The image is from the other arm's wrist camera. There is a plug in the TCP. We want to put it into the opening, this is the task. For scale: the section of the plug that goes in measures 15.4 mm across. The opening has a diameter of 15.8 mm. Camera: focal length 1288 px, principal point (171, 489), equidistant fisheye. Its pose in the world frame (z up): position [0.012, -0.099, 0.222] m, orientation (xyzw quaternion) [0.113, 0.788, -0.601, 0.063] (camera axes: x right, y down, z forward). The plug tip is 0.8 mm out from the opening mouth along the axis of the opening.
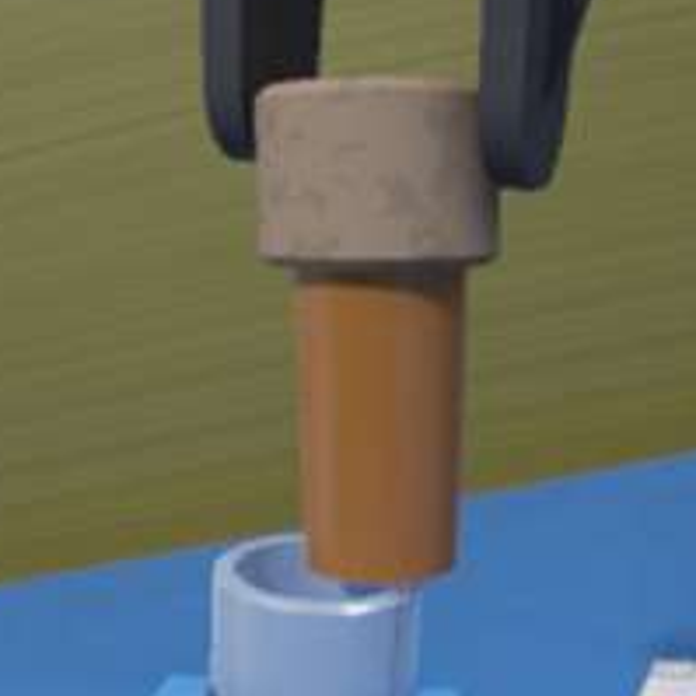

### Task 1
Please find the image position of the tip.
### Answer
(381, 561)
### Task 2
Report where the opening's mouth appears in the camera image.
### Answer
(318, 569)
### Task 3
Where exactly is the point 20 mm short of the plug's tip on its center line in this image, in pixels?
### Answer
(381, 347)
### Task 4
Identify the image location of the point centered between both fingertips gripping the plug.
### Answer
(385, 172)
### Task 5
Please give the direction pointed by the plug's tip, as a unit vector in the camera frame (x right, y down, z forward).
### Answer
[0.03, 0.97, 0.22]
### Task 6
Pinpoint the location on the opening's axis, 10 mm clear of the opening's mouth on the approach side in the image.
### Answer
(323, 466)
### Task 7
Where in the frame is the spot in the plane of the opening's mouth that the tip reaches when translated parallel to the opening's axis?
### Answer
(380, 569)
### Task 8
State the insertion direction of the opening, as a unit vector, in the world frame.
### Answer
[0.24, -0.05, -0.97]
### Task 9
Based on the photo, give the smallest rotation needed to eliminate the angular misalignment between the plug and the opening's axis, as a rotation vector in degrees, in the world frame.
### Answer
[-5, -2, -1]
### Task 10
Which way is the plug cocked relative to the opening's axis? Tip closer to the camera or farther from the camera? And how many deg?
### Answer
4° closer
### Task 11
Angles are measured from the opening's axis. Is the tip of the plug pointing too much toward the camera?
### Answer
Yes
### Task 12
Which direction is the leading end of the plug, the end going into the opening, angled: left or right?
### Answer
right
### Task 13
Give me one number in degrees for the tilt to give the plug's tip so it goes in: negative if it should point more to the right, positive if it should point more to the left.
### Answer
+3°
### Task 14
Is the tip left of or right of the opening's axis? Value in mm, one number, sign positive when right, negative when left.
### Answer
5.8
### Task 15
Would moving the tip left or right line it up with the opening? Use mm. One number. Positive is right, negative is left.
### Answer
-5.8
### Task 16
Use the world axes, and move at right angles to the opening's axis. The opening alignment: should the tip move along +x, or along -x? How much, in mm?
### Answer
5.7 mm +x
